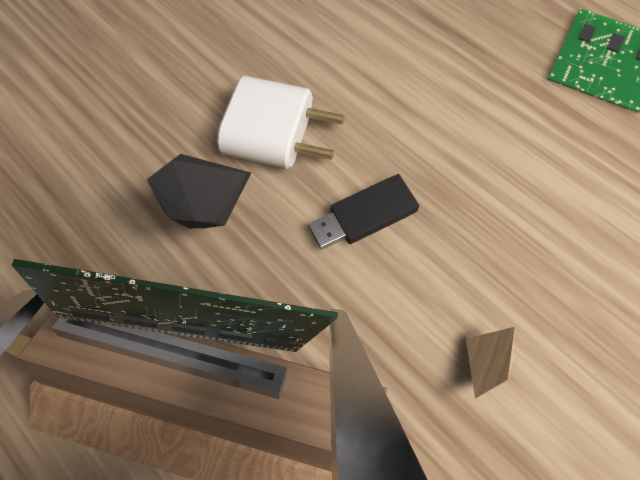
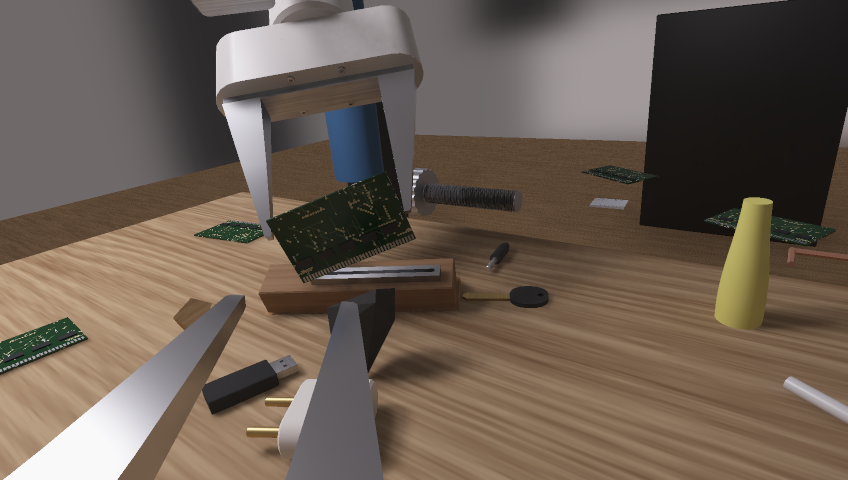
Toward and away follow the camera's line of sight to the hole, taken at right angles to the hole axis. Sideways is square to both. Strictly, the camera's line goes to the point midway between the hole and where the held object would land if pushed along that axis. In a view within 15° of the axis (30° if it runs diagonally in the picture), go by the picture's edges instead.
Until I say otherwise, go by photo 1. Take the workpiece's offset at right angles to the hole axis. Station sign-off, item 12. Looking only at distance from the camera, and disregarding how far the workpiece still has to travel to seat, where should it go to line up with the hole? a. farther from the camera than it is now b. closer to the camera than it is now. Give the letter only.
a
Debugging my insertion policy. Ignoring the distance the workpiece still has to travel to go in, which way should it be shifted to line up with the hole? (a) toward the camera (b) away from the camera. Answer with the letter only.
b
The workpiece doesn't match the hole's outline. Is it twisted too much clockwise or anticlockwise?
anticlockwise
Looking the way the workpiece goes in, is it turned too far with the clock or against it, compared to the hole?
Against it
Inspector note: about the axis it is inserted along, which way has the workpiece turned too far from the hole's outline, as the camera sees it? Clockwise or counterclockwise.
counterclockwise
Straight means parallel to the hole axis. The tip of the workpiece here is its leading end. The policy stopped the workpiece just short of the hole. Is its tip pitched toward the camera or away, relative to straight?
Its tip is pitched away from the camera.
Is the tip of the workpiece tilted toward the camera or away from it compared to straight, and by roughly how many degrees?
Away from the camera, 21.2°
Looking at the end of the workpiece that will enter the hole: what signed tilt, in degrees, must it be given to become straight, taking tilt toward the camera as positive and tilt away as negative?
21.2°
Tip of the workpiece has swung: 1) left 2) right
1
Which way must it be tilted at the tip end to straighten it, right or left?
right
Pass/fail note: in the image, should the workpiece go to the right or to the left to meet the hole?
To the left
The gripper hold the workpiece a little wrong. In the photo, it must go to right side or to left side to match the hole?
Left side
